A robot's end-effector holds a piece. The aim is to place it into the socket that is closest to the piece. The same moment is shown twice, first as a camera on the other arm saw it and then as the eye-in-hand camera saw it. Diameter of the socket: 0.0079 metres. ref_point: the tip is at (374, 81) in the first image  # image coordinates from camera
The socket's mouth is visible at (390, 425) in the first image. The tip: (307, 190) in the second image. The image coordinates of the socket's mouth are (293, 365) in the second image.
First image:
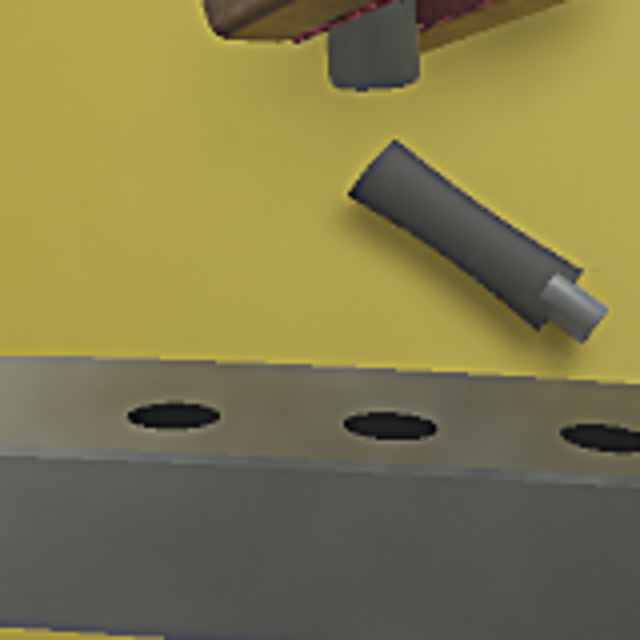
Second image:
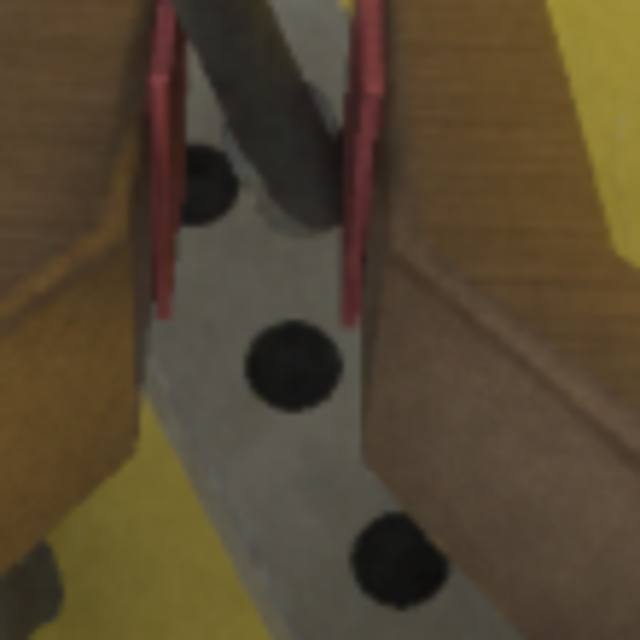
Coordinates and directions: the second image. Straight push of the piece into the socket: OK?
No. Swing the piece's back end 13° right, pivoting on its tip. Move the piece 2.9 mm to the near side. Then guide it straight in.
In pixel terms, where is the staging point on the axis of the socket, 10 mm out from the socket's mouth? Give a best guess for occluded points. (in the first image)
(396, 309)
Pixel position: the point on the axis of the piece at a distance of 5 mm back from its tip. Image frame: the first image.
(370, 21)
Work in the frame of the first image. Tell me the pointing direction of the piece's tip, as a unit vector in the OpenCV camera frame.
[0.08, 0.83, 0.55]
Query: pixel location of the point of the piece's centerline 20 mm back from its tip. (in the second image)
(242, 49)
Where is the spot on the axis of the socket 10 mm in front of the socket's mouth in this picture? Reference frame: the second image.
(298, 324)
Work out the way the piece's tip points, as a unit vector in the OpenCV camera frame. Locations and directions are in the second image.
[0.23, 0.50, 0.83]
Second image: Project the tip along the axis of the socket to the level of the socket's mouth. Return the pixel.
(292, 333)
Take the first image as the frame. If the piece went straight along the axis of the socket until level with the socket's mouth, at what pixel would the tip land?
(360, 419)
